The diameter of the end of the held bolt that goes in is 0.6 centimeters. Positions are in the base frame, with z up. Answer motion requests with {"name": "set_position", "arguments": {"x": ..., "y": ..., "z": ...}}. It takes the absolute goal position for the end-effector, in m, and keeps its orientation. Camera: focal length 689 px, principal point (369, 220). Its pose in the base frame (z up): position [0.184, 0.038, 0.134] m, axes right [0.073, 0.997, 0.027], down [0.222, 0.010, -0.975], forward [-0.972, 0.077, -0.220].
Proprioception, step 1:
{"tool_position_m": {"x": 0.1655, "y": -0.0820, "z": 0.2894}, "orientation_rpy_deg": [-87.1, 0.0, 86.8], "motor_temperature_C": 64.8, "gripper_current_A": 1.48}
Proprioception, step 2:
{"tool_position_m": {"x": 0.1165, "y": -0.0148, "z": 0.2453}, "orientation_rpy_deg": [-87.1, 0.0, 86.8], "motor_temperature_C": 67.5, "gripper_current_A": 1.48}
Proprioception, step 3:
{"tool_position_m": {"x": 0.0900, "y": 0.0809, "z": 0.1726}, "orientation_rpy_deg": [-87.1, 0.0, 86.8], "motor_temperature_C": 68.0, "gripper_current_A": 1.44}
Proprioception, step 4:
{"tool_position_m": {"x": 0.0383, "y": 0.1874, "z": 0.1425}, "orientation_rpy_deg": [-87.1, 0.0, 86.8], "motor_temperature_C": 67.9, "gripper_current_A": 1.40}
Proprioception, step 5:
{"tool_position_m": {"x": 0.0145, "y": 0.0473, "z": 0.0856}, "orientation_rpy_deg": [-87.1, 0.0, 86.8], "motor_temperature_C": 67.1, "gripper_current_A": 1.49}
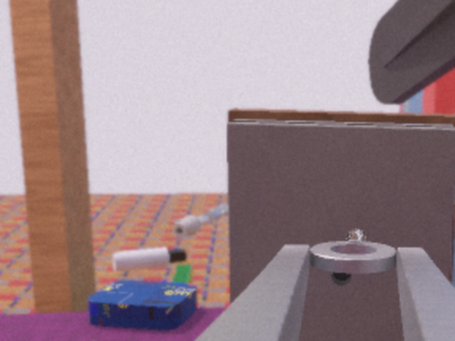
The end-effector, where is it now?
{"x": 0.0145, "y": 0.0473, "z": 0.0856}

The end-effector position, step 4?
{"x": 0.0383, "y": 0.1874, "z": 0.1425}

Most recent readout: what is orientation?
[-87.1, 0.0, 86.8]
